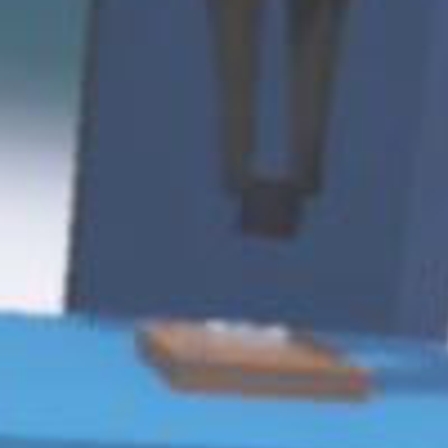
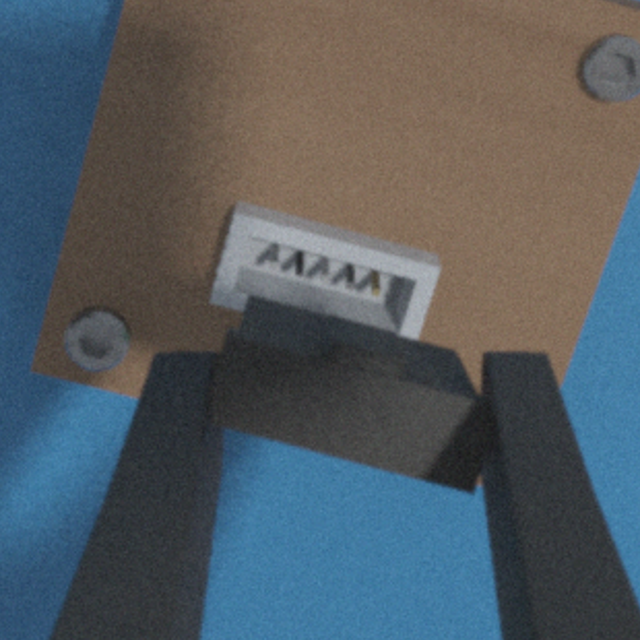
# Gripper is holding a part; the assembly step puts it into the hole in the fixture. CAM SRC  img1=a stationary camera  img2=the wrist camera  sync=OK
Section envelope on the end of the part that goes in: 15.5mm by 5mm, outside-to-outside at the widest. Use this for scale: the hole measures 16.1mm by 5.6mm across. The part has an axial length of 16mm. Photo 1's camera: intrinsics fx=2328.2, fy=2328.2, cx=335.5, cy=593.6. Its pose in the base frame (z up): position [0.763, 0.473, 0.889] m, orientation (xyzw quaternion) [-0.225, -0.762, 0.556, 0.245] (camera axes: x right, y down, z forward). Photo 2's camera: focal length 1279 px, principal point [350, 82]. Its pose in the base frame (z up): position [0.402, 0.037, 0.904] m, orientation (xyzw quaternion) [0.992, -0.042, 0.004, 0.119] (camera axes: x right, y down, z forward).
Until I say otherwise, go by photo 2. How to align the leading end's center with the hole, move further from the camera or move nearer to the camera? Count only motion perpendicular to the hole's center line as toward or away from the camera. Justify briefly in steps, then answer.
Photo 2: leading end at [343, 354], hole at [325, 285]
Photo 1: leading end at [264, 234], hole at [247, 328]
Let g be the gap along the axis, d the offset away from photo 2's camera, and s the offset to the right in photo 2
s ≈ 1.4 mm
In photo 2 it looks 4.9 mm out along the axis: 0.38 g + 0.92 d - 0.01 s = 4.9
In photo 1 it looks 24.2 mm out along the axis: 0.99 g + 0.13 d - 0.08 s = 24.2
Solving: g = 25.2 mm, d = -5.1 mm
=> Further
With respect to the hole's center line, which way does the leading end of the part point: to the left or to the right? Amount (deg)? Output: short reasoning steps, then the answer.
Leading end at [343, 354]
10 mm back along its center line: [347, 390]
If it were straight, that would be at [344, 423]
The difference has a component of 3.0 px to the right
At about 15.52 px/mm, that's 3.0 / 15.52 = 0.2 mm
Its back end leans asin(0.2 / 10) = 1° that way, so its leading end points to the left
=> Left, 1°
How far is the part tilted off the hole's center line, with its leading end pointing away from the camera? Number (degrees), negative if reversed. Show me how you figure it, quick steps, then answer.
Leading end at [343, 354]
10 mm back along its center line: [347, 390]
If it were straight, that would be at [344, 423]
The difference has a component of 31.0 px nearer to the camera
At about 14.16 px/mm, that's 31.0 / 14.16 = 2.2 mm
Its back end leans asin(2.2 / 10) = 13° that way, so its leading end points further from the camera
=> 13
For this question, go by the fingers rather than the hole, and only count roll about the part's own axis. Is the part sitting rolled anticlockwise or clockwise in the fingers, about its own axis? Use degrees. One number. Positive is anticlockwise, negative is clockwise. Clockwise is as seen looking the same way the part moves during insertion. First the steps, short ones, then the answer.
Across its leading end, its midline runs from [239, 326] to [446, 382]
Square in the fingers, that would run from [235, 355] to [450, 353]
So it's rolled about 16° clockwise
=> -16
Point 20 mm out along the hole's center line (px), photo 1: [256, 251]
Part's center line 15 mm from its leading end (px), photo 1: [276, 178]
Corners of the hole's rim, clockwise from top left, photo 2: [248, 235], [417, 280], [399, 334], [232, 290]
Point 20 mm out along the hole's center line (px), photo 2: [324, 386]
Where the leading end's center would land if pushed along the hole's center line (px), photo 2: [340, 232]
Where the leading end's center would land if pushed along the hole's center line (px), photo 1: [253, 332]
